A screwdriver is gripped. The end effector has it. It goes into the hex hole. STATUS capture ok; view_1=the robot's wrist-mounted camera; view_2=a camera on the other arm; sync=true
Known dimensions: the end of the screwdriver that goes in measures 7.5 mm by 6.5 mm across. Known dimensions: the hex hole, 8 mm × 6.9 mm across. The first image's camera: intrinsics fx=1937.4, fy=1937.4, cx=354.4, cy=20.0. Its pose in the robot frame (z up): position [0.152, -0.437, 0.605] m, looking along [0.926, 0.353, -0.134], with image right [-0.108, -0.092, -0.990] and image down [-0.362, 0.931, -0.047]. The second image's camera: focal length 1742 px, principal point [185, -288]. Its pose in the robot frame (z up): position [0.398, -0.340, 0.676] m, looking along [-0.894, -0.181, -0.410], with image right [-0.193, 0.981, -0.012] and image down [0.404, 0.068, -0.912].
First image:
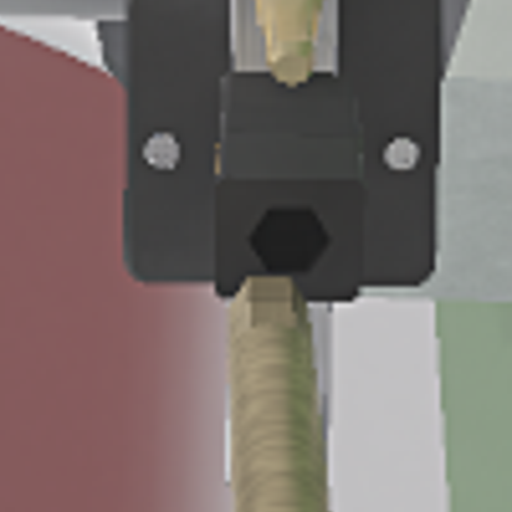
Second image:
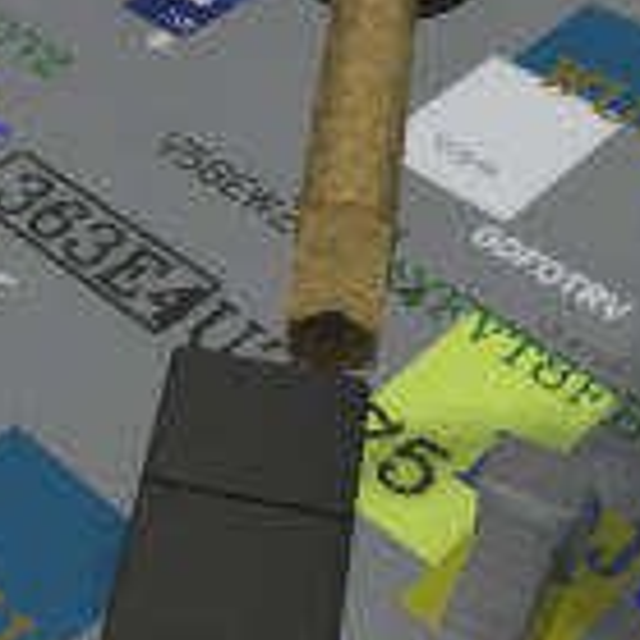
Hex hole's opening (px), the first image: [289, 240]
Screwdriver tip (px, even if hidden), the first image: [268, 306]
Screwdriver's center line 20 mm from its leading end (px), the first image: [276, 423]
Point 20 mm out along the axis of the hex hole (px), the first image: [290, 350]
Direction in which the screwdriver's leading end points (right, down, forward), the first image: [-0.07, -0.34, 0.94]
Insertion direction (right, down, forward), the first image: [-0.04, -0.36, 0.93]
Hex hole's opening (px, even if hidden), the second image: [265, 434]
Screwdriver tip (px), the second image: [330, 343]
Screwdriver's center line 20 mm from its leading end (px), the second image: [356, 149]
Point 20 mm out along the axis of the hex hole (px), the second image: [305, 215]
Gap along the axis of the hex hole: 7 mm
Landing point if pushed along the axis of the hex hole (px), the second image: [318, 423]
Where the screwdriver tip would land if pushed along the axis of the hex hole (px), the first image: [268, 271]
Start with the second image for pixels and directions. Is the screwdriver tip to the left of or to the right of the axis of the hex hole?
Right
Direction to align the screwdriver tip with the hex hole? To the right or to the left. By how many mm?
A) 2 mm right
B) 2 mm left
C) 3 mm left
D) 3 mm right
C
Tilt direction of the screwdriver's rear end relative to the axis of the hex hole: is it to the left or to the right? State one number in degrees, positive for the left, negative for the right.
1
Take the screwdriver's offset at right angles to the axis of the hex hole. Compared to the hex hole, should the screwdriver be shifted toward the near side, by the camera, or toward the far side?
Toward the far side, 2 mm.
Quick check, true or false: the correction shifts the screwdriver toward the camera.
False
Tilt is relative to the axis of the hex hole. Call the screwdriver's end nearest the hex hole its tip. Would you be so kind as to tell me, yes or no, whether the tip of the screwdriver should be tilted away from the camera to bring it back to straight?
Yes
